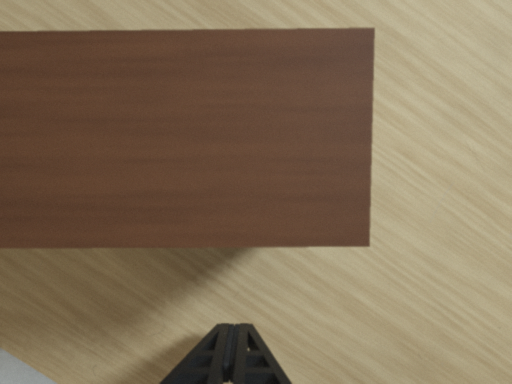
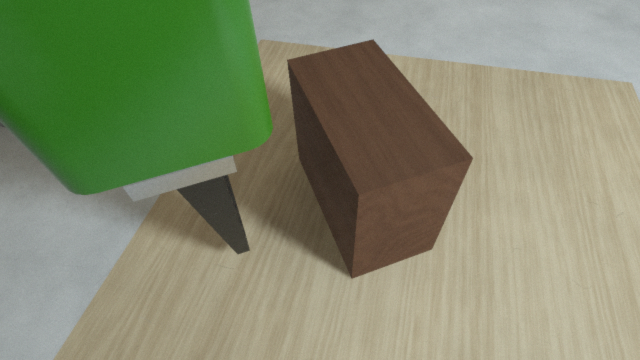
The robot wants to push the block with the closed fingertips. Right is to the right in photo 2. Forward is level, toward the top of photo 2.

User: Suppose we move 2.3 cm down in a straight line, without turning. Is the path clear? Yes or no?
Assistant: No
